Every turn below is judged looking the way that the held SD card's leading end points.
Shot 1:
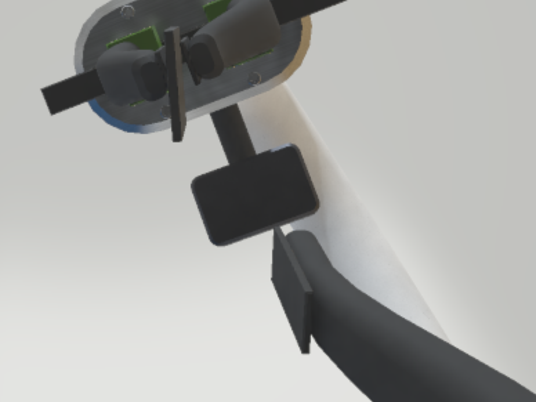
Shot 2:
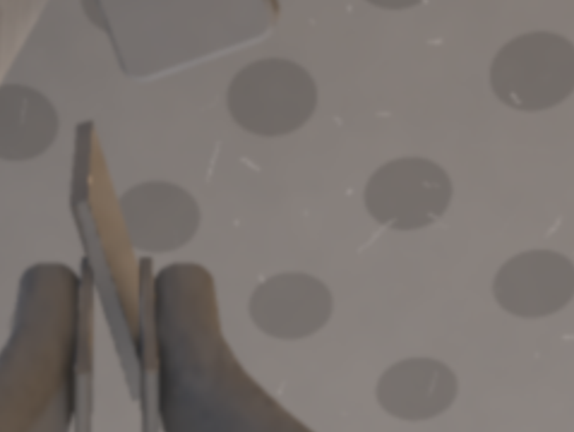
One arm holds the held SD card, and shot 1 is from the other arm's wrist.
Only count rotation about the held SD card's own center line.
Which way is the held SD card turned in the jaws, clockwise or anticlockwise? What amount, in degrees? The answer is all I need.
17° anticlockwise
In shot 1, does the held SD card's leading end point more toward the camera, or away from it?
Toward
